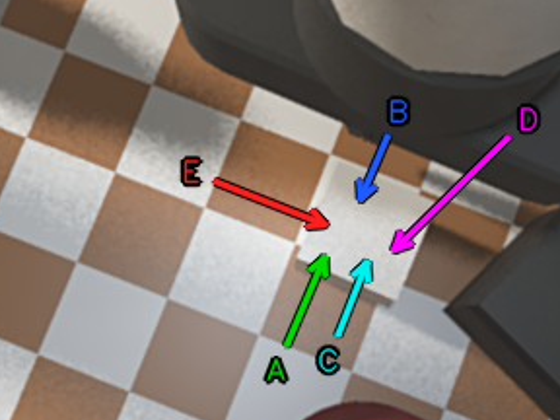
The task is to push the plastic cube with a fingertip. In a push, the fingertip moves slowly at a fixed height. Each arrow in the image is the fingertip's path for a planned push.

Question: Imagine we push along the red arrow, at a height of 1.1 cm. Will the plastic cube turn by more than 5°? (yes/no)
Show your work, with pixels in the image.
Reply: The push goes from (216, 181) to (325, 224).
In the image, it goes mostly right.
The center of mass is at (362, 235).
The push's line passes through the center of mass.
Pushing right, through the center of mass, slides it with almost no turn.
Answer: no
